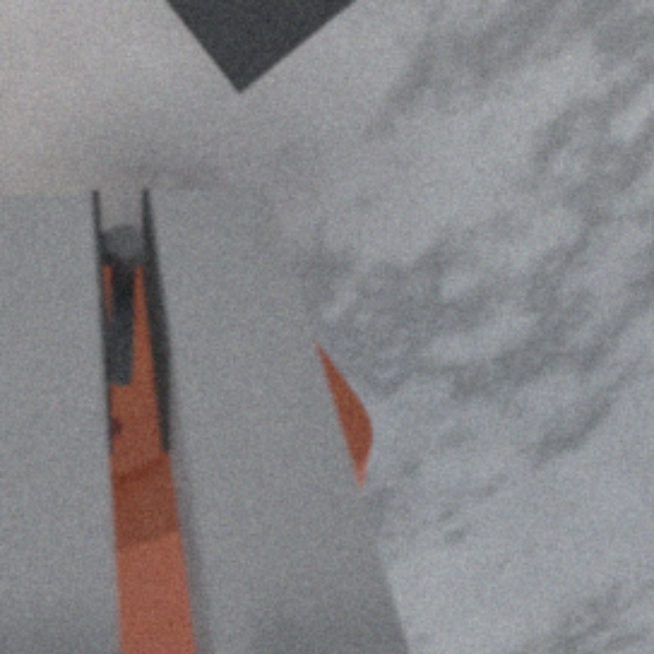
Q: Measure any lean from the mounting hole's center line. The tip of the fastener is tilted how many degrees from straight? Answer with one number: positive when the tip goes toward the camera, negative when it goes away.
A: -10.9°
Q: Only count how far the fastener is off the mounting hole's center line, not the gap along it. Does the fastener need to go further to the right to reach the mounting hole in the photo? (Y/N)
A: N
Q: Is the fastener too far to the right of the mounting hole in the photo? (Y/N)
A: Y
